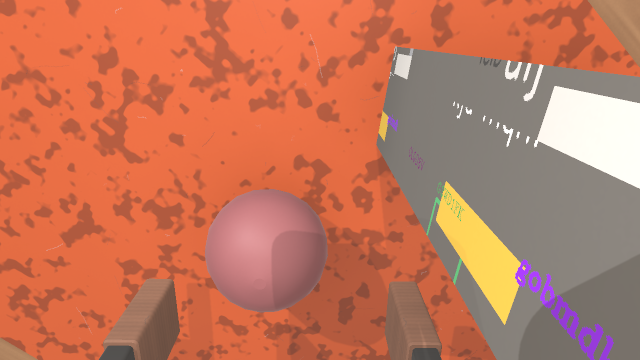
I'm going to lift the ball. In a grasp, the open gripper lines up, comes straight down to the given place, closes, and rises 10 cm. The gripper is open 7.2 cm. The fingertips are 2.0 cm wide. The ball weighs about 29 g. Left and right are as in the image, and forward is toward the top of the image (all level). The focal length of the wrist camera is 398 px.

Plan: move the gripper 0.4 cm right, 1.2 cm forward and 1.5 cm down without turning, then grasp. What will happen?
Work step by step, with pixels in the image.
Open fingertips: (198, 254) and (392, 256)
Their height above the table: 2.5 cm
Way in: clear.
The fingers overlap it by 2.0 cm from their tips.
Width at the pads: 4.3 cm
Once gripped, the pads press on it about 10° from head-on.
Weight: about 29 g
Center of mass: (267, 248), 0.1 cm horizontally from the middle of where it's gripped
The pads can hold that.
Answer: It's held firmly, and lifts cleanly.
